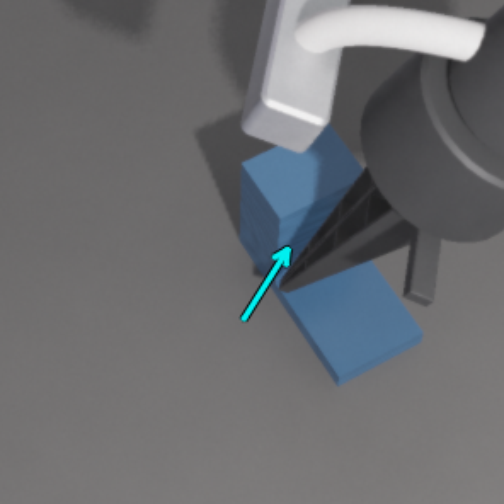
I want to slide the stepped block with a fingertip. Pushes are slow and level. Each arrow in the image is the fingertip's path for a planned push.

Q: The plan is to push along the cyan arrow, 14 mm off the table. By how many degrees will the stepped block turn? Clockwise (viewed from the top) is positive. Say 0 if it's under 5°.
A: 15
